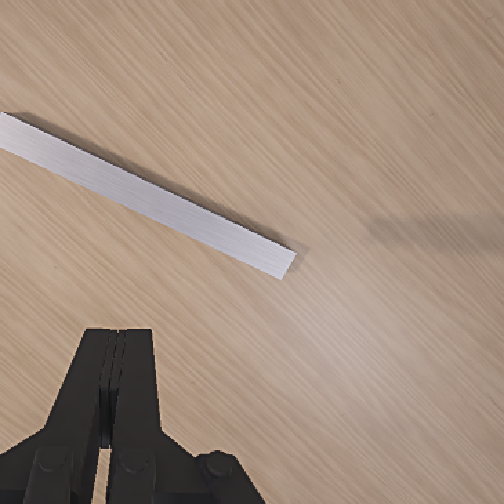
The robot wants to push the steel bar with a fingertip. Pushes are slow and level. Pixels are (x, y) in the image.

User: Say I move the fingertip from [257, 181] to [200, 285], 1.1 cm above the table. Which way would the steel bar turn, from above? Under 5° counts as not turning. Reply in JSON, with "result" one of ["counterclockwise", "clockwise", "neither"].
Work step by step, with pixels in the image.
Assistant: In the image, it goes mostly down.
The center of mass is at [147, 197].
The push's line passes right of the center of mass.
Pushing down, right of the center of mass, turns it clockwise.
Answer: {"result": "clockwise"}
